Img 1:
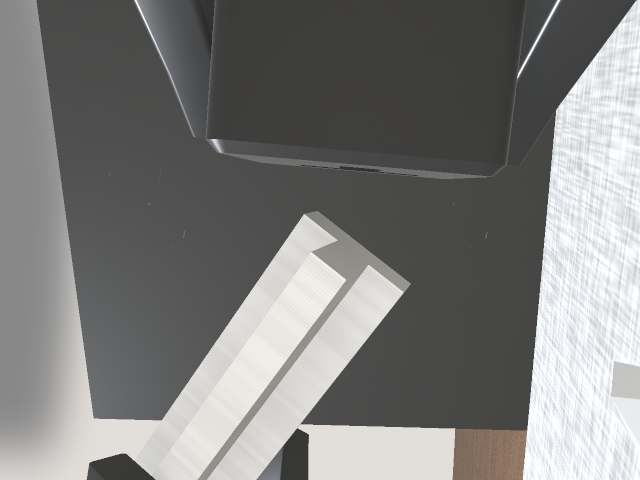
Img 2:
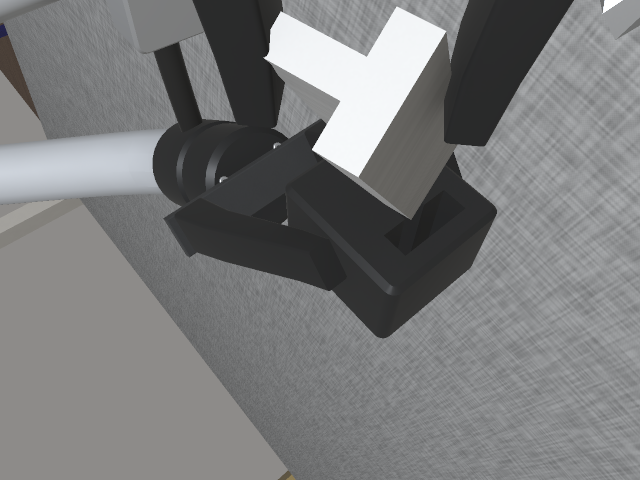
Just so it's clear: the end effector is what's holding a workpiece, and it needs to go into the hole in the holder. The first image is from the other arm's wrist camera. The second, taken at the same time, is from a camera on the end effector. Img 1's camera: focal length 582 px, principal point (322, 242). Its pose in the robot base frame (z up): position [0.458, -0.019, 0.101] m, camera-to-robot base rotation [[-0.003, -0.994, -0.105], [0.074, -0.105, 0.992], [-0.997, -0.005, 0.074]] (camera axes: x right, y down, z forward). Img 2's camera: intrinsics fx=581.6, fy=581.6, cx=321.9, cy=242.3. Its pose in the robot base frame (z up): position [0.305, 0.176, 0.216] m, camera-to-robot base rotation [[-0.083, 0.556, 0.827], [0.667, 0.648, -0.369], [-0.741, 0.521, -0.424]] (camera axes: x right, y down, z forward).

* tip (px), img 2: (396, 158)
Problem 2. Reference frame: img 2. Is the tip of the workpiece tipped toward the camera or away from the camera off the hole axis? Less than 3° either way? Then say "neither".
away
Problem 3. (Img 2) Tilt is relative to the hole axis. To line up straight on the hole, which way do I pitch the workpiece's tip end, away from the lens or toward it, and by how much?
Toward the lens, 30°
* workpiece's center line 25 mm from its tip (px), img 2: (384, 141)
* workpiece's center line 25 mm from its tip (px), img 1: (285, 339)
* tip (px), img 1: (347, 255)
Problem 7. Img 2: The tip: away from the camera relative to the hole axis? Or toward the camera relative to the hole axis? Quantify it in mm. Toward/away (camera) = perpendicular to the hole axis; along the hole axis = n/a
3.3 mm away
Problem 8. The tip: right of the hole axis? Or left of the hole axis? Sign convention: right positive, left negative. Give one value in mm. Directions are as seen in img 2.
-6.1
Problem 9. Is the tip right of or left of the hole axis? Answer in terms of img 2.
left
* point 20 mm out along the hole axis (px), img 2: (414, 168)
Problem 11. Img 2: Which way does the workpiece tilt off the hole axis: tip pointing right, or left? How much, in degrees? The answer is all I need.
9° right
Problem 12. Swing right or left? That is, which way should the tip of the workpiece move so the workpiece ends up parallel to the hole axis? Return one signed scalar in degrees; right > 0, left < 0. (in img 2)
-9
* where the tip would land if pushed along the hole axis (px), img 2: (390, 192)
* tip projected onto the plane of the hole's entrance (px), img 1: (356, 168)
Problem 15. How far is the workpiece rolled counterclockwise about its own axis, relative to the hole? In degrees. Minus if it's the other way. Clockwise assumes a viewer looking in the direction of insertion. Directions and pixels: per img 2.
14
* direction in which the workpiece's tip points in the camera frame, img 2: [0.25, 0.05, 0.97]
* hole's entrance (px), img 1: (359, 169)
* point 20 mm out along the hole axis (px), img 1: (351, 257)
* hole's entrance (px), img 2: (405, 204)
